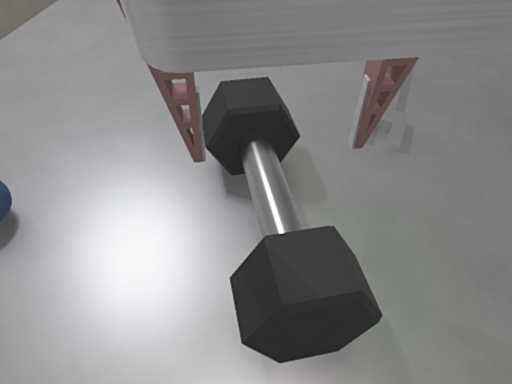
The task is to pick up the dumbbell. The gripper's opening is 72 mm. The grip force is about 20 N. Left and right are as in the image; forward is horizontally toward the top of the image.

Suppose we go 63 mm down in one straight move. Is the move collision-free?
Yes.
